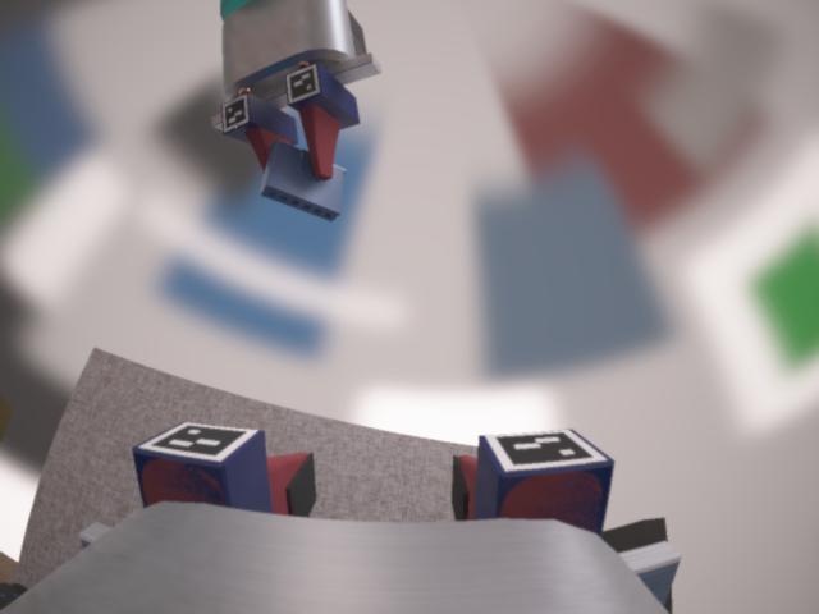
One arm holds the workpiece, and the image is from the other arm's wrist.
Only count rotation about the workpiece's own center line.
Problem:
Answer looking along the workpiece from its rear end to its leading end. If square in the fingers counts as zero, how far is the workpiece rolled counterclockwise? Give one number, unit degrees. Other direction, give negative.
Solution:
-32
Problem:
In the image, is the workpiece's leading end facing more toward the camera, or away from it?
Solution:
toward
